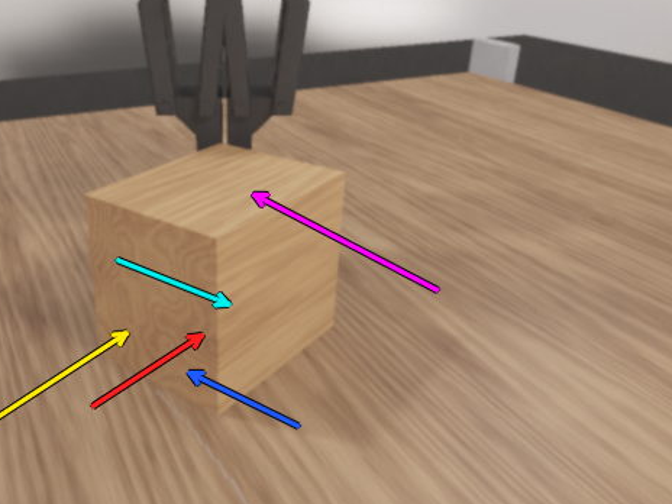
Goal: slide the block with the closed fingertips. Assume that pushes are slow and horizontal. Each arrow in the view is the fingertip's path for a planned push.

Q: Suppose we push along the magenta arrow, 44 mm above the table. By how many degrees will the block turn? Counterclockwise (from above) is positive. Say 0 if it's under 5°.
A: 51
